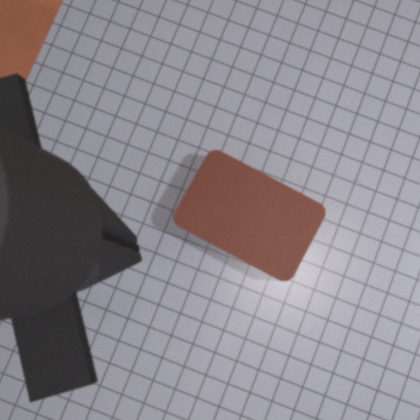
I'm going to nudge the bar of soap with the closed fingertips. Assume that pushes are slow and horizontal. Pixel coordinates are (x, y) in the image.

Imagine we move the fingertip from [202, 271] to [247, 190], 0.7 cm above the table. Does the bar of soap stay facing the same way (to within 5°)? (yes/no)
no
